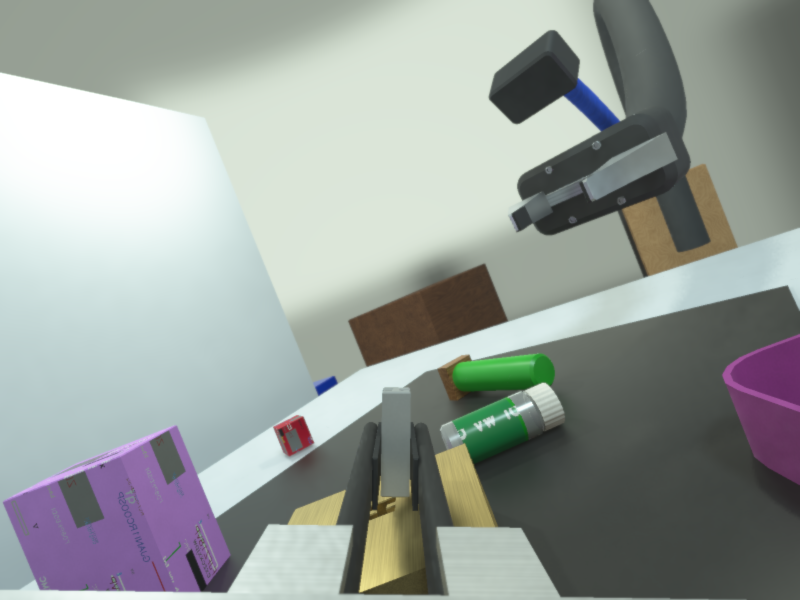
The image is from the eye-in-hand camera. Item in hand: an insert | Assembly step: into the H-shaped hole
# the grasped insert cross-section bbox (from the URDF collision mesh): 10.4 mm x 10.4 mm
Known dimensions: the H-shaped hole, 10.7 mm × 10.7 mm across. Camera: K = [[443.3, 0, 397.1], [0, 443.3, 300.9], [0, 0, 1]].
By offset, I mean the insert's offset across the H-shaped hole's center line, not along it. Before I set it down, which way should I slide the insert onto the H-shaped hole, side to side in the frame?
Left

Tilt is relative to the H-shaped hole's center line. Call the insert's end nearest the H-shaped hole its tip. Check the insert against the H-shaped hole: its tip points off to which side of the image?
Left

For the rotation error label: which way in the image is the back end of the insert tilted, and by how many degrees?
Right, 23°

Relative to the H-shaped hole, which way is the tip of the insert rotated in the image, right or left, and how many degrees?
Left, 23 degrees
